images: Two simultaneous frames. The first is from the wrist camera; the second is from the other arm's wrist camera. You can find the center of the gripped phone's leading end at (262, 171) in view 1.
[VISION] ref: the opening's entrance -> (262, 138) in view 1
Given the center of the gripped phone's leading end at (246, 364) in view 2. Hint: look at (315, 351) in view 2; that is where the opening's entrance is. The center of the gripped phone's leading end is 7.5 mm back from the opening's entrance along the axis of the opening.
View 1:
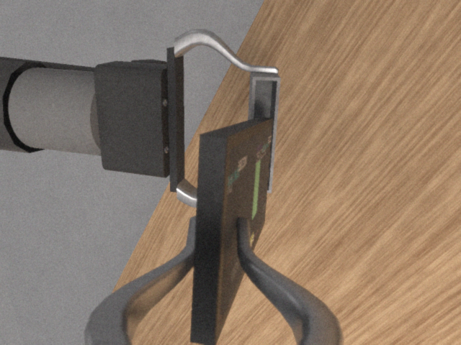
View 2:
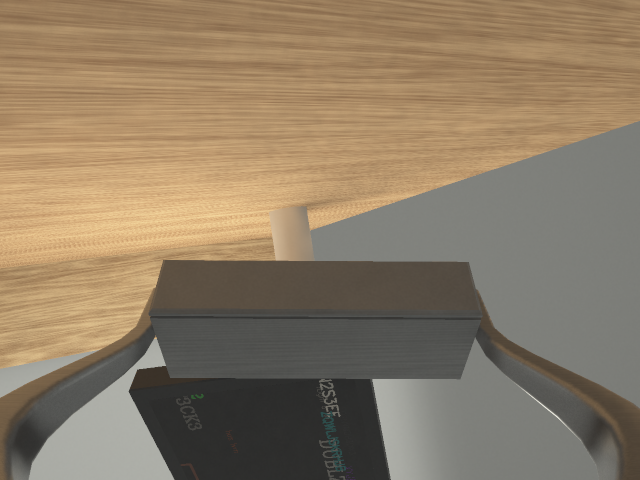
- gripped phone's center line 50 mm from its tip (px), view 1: (250, 187)
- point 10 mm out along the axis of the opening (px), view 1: (264, 142)
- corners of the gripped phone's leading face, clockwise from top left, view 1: (260, 117), (272, 118), (264, 222), (252, 220)
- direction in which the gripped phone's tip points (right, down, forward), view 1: [0.20, -0.17, 0.96]
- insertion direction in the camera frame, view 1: [-0.01, -0.37, 0.93]
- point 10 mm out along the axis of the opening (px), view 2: (315, 370)
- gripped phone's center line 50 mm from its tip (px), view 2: (283, 470)
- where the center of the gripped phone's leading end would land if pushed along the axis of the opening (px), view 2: (244, 350)
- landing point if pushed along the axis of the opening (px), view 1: (261, 167)
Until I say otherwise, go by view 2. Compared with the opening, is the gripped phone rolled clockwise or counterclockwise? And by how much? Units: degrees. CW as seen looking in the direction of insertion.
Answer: clockwise, 1 degree
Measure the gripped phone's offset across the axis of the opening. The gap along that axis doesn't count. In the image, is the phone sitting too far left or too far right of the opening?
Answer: Left
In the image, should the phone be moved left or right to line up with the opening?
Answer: Right
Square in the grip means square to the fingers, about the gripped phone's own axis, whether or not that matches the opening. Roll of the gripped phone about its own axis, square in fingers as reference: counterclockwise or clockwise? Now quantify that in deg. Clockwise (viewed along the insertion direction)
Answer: clockwise, 1 degree
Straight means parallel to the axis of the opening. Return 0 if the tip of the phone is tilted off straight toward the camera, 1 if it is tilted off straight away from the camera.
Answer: 1
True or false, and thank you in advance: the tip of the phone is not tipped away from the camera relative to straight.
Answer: False
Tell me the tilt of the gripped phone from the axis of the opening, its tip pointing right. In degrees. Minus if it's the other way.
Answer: -9
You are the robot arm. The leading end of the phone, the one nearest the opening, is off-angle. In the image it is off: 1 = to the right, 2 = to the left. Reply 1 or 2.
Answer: 2
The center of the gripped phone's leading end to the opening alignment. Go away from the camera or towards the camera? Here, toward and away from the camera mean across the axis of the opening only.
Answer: towards
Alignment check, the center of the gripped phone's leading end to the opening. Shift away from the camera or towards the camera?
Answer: towards
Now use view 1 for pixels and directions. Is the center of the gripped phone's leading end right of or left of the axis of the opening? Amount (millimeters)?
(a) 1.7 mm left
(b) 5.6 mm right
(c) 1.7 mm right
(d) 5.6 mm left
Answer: d
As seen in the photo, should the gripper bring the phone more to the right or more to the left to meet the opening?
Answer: It should bring it more to the right.
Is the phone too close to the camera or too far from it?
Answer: Too far
